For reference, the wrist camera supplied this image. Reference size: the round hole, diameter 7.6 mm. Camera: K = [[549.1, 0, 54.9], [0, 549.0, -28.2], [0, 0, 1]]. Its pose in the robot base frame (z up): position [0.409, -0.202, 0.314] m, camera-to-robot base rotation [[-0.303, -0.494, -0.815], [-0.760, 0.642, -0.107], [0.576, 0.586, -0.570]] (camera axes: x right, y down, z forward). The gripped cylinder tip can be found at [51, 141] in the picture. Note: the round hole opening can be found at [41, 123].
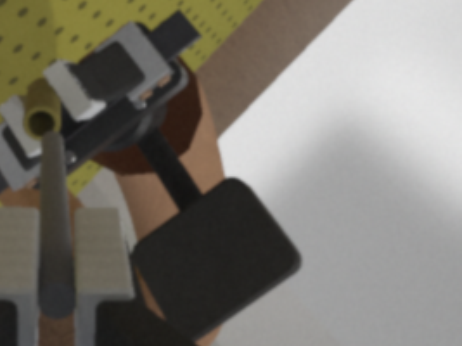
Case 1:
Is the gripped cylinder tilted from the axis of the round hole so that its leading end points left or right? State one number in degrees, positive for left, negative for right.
1.3
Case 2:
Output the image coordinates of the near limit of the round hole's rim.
[42, 110]
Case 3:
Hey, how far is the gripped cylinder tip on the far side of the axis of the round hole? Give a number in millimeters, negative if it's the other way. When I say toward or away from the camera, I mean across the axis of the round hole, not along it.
0.2
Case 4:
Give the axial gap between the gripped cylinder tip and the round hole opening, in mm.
10.3 mm
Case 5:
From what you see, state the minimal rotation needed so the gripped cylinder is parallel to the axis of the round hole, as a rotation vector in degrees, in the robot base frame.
[-2, -2, 3]
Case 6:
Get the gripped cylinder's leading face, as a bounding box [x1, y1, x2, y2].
[40, 130, 63, 152]
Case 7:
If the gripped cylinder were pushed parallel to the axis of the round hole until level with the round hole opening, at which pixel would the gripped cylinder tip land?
[52, 124]
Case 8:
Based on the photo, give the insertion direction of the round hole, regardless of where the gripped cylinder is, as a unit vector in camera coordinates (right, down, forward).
[0.01, -0.14, 0.99]
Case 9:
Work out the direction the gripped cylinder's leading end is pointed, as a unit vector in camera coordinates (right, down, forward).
[-0.02, -0.08, 1.00]
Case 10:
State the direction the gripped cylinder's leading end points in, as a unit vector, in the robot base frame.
[-0.76, -0.15, -0.63]
